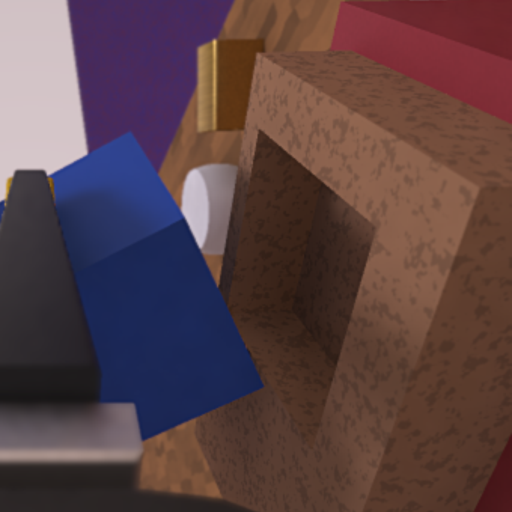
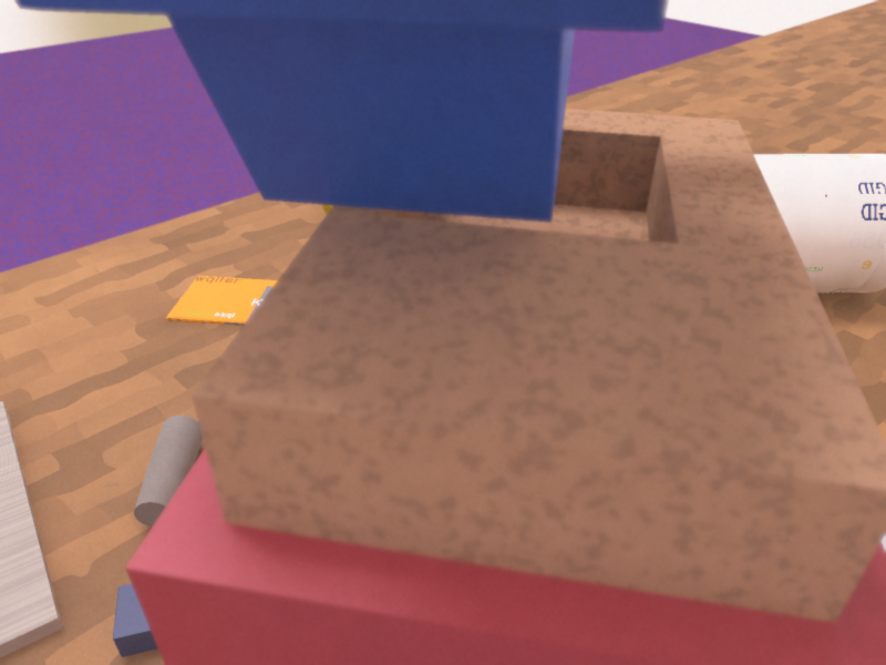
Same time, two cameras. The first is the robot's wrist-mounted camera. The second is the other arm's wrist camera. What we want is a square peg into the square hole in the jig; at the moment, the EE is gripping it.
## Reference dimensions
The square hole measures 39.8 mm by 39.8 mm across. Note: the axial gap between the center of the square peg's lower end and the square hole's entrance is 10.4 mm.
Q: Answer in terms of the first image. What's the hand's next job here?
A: Tilt the square peg's rear end 24° toward the top of the picture and 16° toward the viewer, pivoting on its leading end. Shift the square peg 5.9 mm toward the bottom of the picture and 15.0 mm toward the viewer. Then guide it straight in.
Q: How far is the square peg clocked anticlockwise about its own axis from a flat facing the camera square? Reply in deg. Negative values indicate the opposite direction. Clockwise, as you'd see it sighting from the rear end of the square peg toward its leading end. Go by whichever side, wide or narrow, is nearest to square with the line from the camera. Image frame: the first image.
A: -34
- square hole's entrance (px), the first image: [284, 280]
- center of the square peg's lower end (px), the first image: [194, 252]
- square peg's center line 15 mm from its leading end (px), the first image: [122, 287]
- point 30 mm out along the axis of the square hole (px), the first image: [109, 290]
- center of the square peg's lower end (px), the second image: [428, 100]
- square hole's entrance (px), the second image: [534, 170]
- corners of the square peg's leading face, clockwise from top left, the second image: [330, 3], [577, 11], [551, 222], [263, 199]
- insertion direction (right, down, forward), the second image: [-0.01, 0.82, 0.58]
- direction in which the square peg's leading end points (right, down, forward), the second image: [0.09, 0.45, 0.89]
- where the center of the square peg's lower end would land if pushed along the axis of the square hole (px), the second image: [429, 168]
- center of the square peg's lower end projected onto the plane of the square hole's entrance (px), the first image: [246, 249]
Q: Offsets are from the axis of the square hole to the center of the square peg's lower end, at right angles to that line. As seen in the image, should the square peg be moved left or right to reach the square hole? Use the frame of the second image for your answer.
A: Right
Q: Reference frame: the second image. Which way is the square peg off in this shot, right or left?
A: It's off to the left.
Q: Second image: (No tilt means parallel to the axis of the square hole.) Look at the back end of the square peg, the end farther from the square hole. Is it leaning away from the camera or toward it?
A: Toward it
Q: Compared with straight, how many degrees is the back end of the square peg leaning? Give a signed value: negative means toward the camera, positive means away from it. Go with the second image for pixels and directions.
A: -28°
